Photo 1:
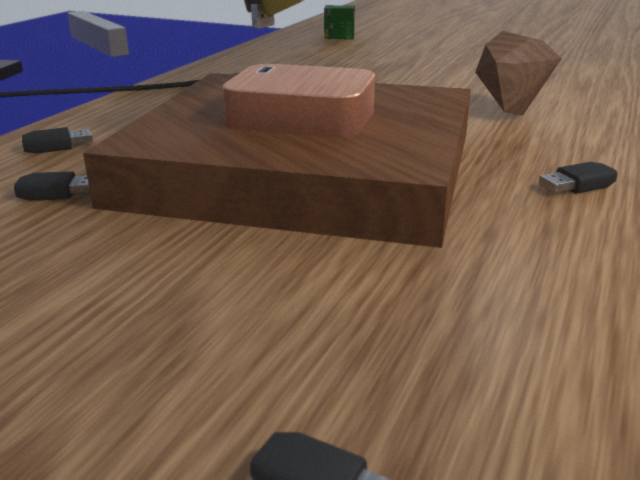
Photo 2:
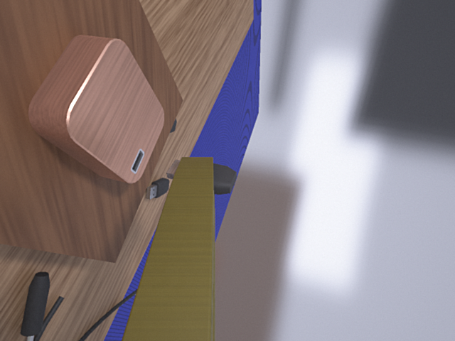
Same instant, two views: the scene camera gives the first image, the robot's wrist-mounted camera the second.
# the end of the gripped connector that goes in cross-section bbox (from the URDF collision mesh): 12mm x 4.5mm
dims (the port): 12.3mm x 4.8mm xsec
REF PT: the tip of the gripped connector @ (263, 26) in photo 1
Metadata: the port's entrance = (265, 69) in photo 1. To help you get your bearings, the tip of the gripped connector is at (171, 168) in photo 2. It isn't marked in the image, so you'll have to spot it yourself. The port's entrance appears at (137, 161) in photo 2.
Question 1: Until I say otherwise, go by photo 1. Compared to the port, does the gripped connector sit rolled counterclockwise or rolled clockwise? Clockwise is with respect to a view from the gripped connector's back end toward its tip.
clockwise
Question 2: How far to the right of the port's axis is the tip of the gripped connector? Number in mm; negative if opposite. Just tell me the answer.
0
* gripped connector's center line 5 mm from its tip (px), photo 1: (262, 16)
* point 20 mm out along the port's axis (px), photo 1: (263, 30)
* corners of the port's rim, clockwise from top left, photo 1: (256, 72), (264, 66), (273, 67), (265, 72)
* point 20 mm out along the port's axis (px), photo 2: (168, 168)
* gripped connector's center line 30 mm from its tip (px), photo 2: (221, 179)
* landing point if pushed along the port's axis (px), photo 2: (137, 161)
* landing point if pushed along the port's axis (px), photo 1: (265, 69)
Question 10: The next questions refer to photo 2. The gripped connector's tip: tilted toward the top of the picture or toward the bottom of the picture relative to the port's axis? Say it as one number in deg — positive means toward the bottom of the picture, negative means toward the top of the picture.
0
